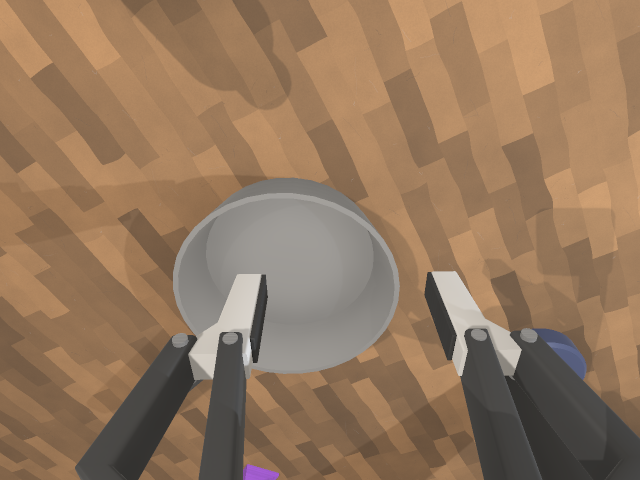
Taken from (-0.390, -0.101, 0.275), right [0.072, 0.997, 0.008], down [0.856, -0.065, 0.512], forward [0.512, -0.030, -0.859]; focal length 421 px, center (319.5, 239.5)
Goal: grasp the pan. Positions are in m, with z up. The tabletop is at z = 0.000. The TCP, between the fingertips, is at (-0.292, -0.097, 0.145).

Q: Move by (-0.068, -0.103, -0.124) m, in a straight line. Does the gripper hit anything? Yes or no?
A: No

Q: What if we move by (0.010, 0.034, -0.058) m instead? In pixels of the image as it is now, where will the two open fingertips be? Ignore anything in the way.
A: (346, 228) and (465, 227)
